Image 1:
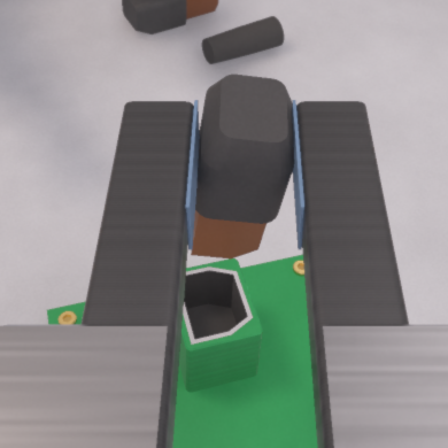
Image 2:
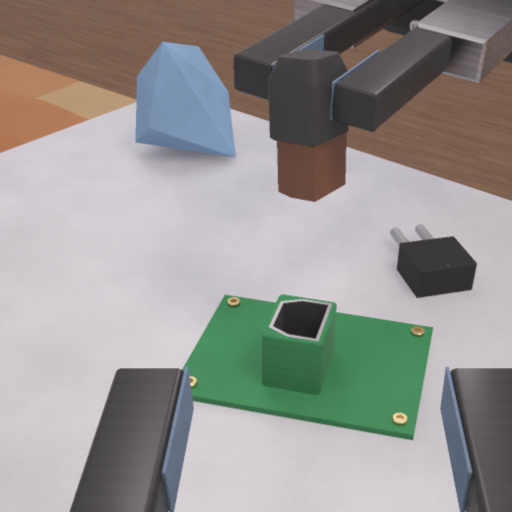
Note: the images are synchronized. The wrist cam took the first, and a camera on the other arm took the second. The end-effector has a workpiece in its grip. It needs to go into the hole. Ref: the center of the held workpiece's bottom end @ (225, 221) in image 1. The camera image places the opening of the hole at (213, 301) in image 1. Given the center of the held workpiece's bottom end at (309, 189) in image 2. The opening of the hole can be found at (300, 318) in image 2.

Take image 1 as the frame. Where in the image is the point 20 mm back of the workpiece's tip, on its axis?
(239, 167)

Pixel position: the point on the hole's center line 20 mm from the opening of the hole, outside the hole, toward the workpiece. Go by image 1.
(215, 255)

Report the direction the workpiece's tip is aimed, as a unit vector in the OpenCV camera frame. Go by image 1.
[-0.15, 0.65, 0.74]

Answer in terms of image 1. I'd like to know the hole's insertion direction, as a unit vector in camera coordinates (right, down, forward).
[-0.05, 0.74, 0.67]

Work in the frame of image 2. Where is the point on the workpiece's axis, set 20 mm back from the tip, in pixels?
(309, 123)

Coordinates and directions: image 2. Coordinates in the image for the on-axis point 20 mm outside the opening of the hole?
(301, 267)

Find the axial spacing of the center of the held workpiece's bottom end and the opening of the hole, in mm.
43.1

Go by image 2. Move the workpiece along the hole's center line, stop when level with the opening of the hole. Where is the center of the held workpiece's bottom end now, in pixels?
(306, 304)

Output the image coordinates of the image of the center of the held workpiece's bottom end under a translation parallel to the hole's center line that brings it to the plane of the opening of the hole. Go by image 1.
(220, 327)

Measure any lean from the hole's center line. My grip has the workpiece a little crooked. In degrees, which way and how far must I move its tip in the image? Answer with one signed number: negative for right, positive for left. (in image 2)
2°

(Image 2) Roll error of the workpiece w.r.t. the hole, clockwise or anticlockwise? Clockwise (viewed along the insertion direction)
clockwise

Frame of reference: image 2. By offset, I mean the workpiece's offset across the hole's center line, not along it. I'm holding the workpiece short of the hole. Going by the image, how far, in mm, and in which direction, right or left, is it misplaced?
2.0 mm, right

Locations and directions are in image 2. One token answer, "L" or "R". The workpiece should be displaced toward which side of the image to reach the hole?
L

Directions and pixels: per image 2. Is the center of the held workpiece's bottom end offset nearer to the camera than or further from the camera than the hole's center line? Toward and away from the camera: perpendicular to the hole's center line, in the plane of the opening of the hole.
further

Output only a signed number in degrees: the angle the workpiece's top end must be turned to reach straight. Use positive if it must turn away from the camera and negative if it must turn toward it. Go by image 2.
-9

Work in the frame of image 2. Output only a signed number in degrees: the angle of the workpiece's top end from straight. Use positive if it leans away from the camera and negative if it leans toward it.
9
